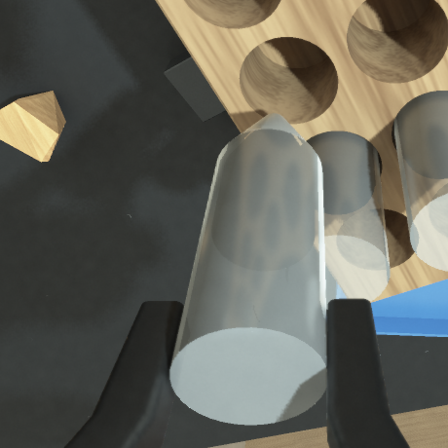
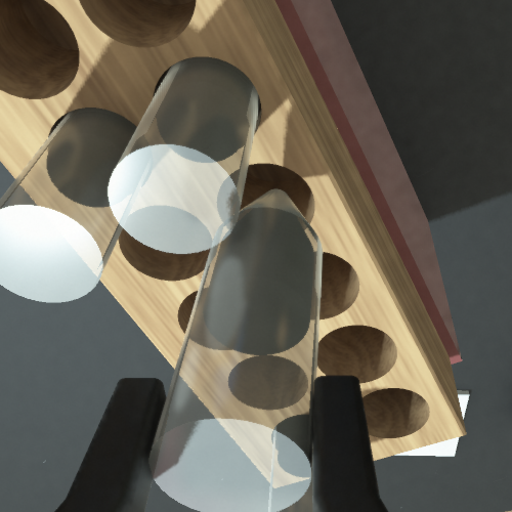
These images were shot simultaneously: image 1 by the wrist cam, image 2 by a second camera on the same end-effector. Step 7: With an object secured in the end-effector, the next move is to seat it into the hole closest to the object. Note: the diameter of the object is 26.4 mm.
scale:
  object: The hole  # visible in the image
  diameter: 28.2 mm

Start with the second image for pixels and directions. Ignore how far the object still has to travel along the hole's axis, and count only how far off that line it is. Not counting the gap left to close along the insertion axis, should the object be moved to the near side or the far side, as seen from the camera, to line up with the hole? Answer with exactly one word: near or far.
far

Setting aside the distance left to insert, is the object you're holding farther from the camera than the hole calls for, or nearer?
Nearer

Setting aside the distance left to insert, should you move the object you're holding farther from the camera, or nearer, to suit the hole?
Farther

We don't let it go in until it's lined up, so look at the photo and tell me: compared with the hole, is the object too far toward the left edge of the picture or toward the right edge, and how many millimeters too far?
Toward the right edge, 2.7 mm

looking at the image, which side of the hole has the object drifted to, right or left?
right

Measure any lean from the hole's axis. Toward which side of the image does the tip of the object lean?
Right

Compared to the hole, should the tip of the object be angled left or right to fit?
Left.

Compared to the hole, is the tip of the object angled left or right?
Right.
